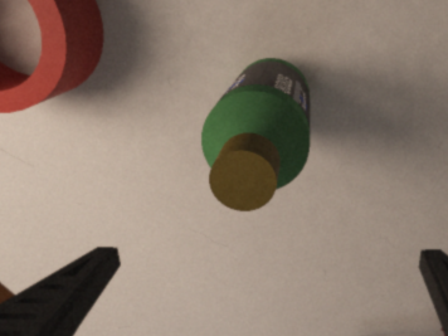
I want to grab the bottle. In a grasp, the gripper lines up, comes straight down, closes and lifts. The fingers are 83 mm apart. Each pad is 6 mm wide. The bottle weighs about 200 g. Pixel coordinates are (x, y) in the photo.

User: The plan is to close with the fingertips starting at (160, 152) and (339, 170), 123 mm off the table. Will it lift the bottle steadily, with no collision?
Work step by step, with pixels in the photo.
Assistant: Way in: clear.
The fingers overlap it by 23 mm from their tips.
Width at the pads: 27 mm
Once gripped, the pads press on it head-on.
Weight: about 200 g
Center of mass: (264, 120), 1 mm horizontally from the middle of where it's gripped
The pads can hold that.
Answer: Yes
